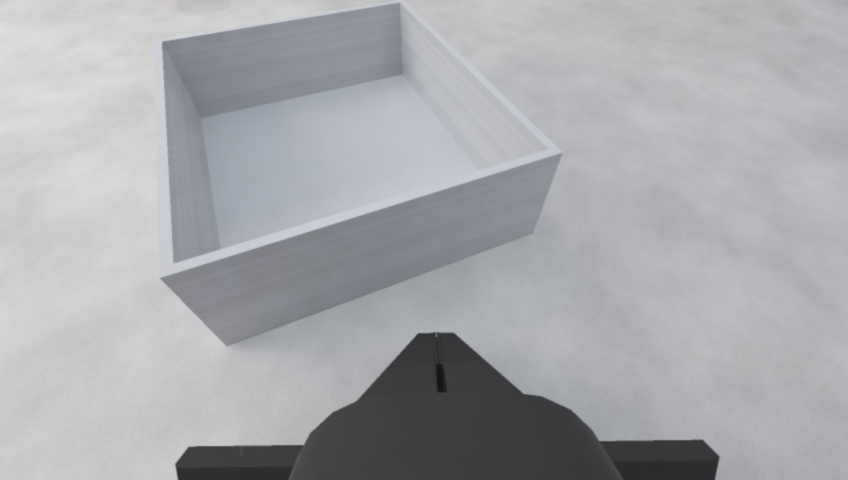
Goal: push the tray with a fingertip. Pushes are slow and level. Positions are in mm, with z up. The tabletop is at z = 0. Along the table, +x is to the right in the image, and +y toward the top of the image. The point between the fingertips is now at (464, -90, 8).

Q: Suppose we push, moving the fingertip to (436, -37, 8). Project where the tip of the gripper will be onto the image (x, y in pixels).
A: (374, 242)

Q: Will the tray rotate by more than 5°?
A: No
